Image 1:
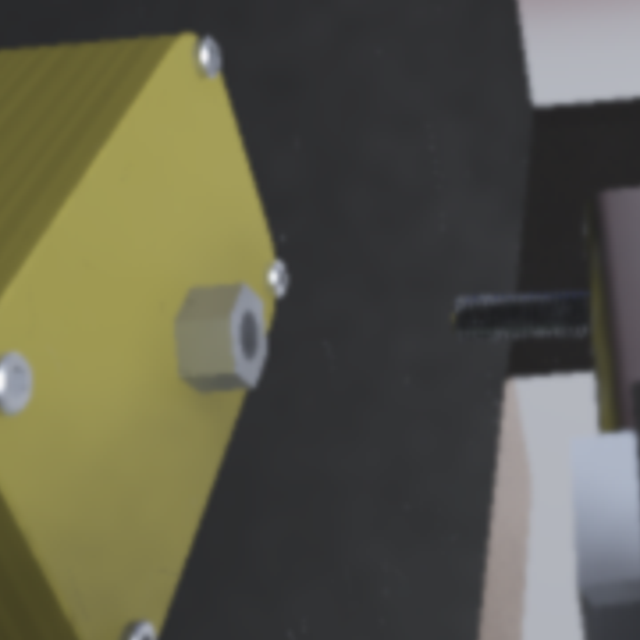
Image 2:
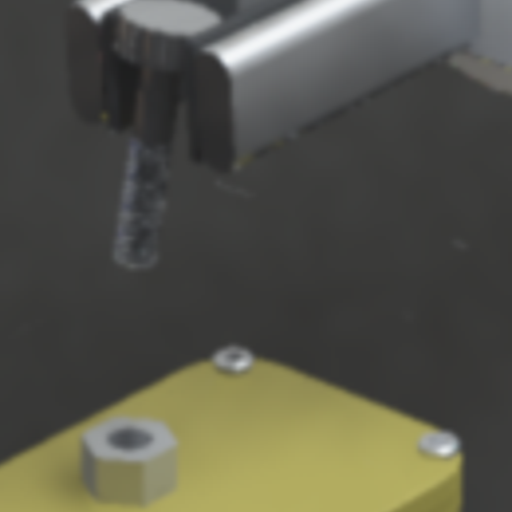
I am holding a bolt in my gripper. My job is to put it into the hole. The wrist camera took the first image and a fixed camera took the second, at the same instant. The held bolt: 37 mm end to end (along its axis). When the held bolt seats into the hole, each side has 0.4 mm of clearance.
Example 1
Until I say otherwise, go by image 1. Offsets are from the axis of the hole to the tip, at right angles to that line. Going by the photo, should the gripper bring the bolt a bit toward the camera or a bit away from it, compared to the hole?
A bit away from the camera, 0.9 mm.
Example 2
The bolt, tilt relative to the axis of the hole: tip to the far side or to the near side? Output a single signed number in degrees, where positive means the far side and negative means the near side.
+9
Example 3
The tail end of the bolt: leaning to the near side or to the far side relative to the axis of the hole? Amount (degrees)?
near side, 9°
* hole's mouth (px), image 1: [249, 335]
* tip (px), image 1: [459, 319]
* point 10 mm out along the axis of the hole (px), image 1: [324, 329]
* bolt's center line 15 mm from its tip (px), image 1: [569, 314]
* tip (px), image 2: [134, 260]
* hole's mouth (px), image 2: [129, 439]
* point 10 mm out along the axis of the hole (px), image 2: [129, 376]
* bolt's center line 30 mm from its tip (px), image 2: [163, 62]
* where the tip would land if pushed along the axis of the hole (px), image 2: [135, 437]
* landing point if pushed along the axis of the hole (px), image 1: [247, 337]
